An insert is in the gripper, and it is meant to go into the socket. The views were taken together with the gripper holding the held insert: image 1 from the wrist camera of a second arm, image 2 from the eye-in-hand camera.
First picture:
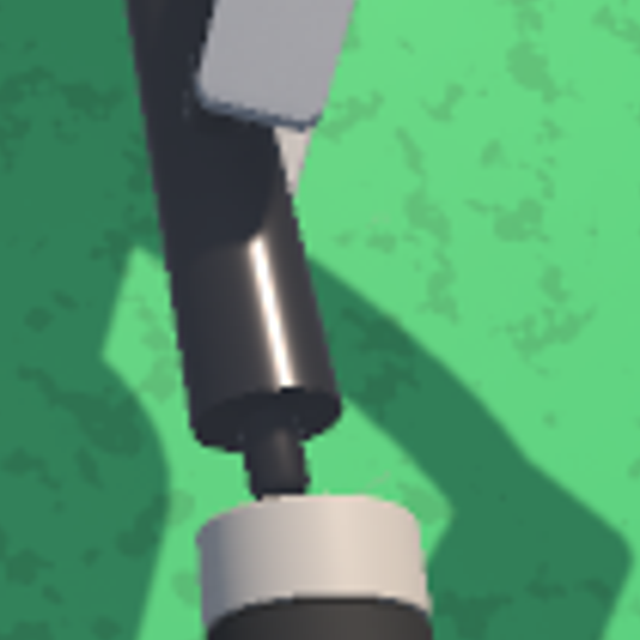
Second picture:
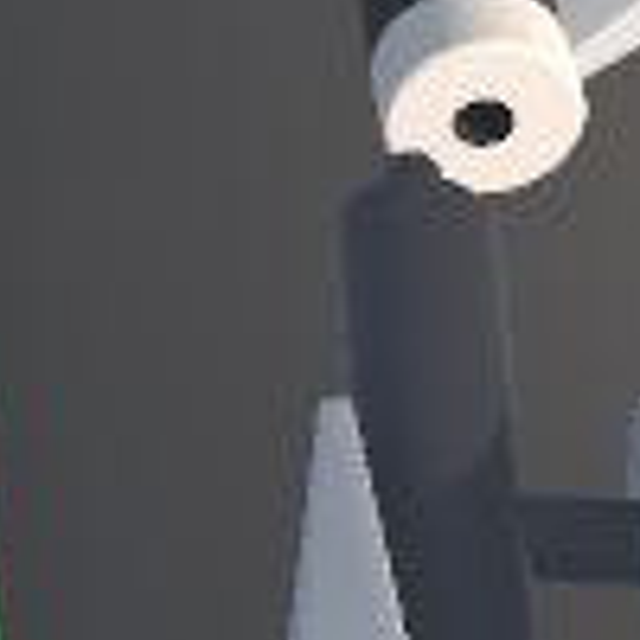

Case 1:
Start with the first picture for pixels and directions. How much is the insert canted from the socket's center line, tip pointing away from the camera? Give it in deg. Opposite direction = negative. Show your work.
Tip at [281, 495]
30 mm back along its center line: [218, 177]
If it were straight, that would be at [248, 165]
The difference has a component of 7.3 px further from the camera
At about 5.36 px/mm, that's 7.3 / 5.36 = 1.4 mm
Its rear end leans asin(1.4 / 30) = 3° that way, so its tip points nearer to the camera
Final answer: -3
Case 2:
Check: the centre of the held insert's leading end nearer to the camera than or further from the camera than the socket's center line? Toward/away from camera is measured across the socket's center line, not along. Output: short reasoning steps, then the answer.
The first picture: tip at [281, 495], socket at [305, 528]
The second picture: tip at [410, 168], socket at [483, 122]
Let g be the gap along the axis, d the offset away from the first picture's camera, and s the offset to the right in the first picture
s ≈ -1.6 mm
In the first picture it looks 2.7 mm out along the axis: 0.95 g - 0.31 d = 2.7
In the second picture it looks -6.4 mm across the axis (right is positive): -0.9 d + 0.43 s = -6.4
Solving: g = 4.9 mm, d = 6.3 mm
Final answer: further
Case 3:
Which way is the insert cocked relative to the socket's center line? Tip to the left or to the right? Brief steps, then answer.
Tip at [281, 495]
30 mm back along its center line: [218, 177]
If it were straight, that would be at [248, 165]
The difference has a component of 31.5 px to the left
At about 11.67 px/mm, that's 31.5 / 11.67 = 2.7 mm
Its rear end leans asin(2.7 / 30) = 5° that way, so its tip points to the right
Final answer: right
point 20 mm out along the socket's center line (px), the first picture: [280, 288]
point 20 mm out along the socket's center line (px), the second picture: [526, 302]
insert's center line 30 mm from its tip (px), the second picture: [436, 488]
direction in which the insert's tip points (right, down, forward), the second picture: [0.07, -0.64, 0.77]
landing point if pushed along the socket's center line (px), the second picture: [402, 127]
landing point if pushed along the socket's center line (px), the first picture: [287, 554]
